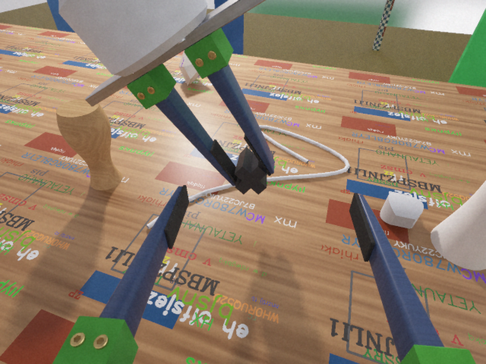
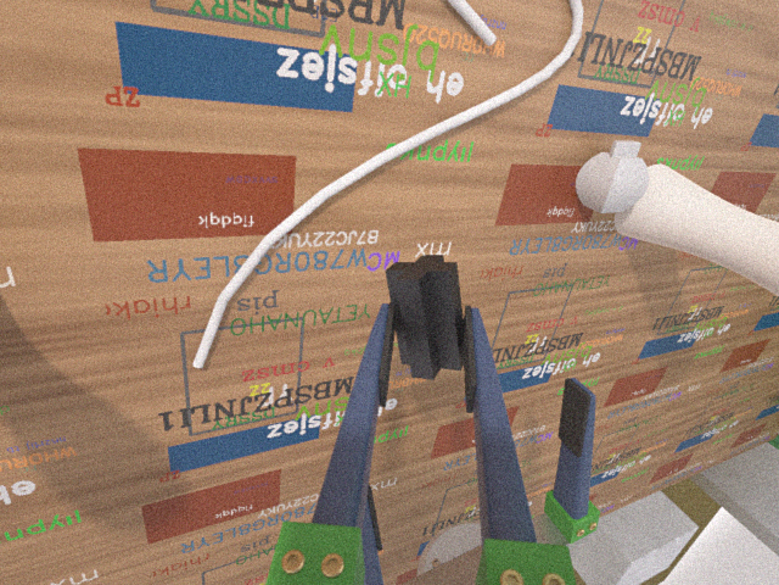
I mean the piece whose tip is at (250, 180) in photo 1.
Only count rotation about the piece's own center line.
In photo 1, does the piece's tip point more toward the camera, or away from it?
Toward

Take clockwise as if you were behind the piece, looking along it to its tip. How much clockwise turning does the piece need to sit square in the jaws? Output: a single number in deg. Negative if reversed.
-21

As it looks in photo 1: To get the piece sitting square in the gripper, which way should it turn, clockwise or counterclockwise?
Clockwise

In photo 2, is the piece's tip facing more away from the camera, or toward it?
Away
